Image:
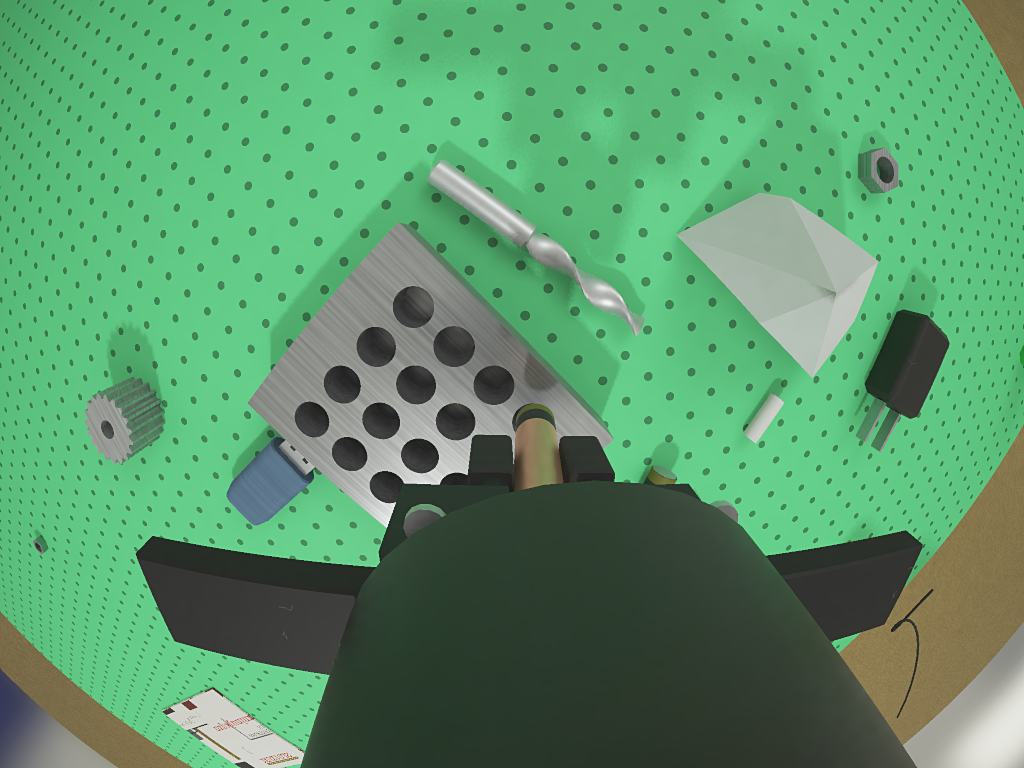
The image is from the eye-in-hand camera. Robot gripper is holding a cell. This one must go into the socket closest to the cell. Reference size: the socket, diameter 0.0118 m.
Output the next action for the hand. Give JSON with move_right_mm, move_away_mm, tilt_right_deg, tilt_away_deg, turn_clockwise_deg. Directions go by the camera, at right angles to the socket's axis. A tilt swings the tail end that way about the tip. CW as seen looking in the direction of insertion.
{"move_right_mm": -1.0, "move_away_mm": 4.2, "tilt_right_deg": 4, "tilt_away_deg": -2, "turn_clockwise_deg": 0}
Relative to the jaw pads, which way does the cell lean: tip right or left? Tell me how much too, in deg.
3° right
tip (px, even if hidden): (535, 421)
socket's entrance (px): (532, 422)
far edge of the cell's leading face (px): (538, 437)
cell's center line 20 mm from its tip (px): (536, 455)
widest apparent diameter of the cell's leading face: 37 px
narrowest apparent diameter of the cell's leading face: 34 px
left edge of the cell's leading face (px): (517, 424)
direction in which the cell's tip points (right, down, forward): [0.02, -0.33, 0.94]
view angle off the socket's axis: 22°
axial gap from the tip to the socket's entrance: 10.2 mm
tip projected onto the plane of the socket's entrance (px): (532, 408)
